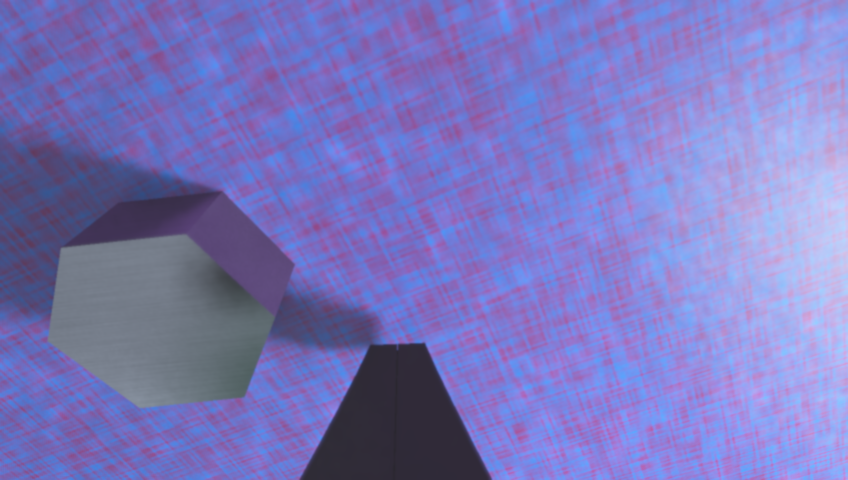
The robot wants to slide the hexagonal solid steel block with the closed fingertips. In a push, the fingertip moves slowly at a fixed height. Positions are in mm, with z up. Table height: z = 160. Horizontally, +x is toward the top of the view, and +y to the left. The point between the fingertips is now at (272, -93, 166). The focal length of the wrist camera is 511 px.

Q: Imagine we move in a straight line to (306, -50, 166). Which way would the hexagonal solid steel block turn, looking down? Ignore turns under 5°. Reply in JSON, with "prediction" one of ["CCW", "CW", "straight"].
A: {"prediction": "CCW"}
